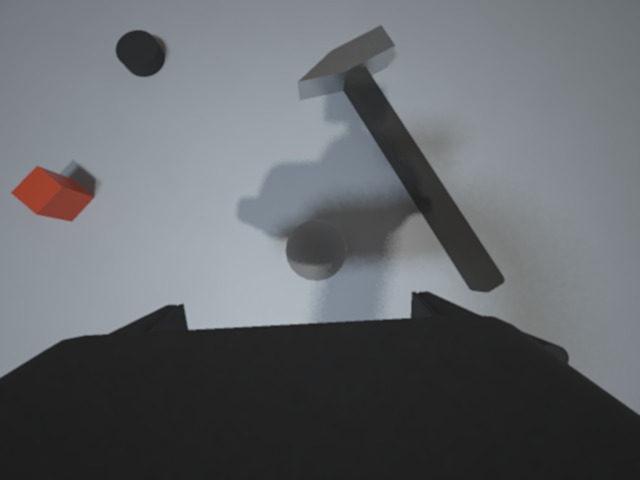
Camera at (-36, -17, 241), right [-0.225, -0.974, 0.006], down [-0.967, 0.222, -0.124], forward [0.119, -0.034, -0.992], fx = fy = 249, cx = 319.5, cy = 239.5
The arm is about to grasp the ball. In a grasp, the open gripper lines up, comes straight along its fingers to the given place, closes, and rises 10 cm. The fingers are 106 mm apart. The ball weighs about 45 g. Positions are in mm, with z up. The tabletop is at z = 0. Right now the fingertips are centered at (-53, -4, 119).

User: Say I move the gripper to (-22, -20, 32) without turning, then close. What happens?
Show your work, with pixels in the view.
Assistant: Open fingertips: (254, 257) and (380, 251)
Their height above the table: 32 mm
Way in: clear.
The fingers overlap it by 19 mm from their tips.
Width at the pads: 49 mm
Once gripped, the pads press on it about 20° from head-on.
Weight: about 45 g
Center of mass: (316, 250)
The pads can hold that.
Answer: It's held firmly, and lifts cleanly.

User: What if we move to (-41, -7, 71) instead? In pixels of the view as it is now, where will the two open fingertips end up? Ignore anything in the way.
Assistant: (226, 285) and (384, 277)

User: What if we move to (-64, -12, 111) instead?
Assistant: (214, 334) and (424, 323)

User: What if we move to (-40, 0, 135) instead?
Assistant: (152, 296) and (407, 283)

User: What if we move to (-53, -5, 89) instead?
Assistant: (215, 307) and (393, 298)

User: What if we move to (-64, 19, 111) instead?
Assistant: (154, 348) and (366, 336)

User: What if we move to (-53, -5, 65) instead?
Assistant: (229, 302) and (382, 294)

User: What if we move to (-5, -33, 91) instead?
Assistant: (245, 219) and (418, 211)

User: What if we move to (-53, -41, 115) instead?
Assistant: (265, 298) and (477, 287)
